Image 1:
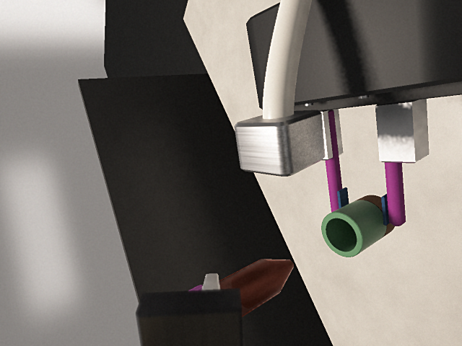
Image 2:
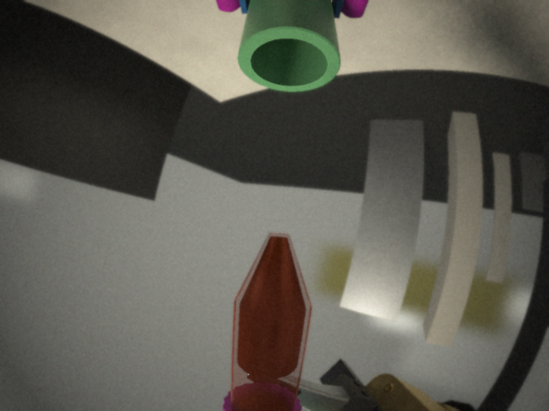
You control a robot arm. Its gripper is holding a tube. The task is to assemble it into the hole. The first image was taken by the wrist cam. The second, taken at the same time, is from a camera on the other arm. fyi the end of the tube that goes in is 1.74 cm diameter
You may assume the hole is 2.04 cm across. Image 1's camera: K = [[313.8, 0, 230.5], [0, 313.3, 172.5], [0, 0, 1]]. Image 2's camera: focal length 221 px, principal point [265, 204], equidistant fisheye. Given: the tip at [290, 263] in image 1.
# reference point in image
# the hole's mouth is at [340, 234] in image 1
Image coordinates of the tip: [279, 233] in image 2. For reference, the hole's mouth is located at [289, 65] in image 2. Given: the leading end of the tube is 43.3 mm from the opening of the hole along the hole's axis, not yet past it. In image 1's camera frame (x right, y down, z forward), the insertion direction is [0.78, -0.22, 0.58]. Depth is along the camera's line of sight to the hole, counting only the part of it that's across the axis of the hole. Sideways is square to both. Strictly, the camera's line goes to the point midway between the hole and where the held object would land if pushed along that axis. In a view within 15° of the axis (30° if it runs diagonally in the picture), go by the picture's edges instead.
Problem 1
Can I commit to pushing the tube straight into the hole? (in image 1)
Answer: Yes. It's lined up and straight, so guide it straight in.
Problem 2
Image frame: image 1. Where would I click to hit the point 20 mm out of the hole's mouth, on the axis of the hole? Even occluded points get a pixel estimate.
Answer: [319, 247]
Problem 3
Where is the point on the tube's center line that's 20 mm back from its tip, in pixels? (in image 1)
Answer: [261, 280]
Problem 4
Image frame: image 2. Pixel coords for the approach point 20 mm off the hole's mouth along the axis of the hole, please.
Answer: [285, 130]
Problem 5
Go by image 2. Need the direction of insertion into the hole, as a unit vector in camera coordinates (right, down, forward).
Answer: [0.08, -0.99, 0.08]
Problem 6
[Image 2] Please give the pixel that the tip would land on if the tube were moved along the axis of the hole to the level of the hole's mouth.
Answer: [289, 65]
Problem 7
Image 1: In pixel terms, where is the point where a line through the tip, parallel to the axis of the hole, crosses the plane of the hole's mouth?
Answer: [340, 234]
